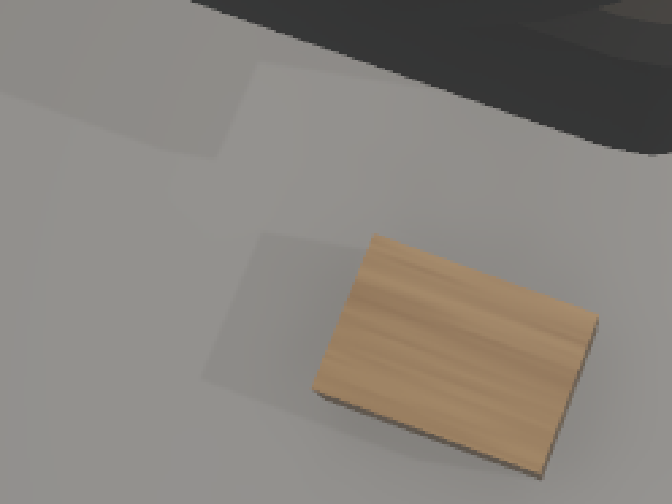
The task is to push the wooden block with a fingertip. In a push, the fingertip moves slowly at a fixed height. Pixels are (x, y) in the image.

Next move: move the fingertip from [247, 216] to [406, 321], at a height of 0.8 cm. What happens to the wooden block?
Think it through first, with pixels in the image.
In the image, it goes mostly right.
The center of mass is at [458, 358].
The push's line passes through the center of mass.
Pushing right, through the center of mass, slides it with almost no turn.
Answer: It slides along with almost no turn.
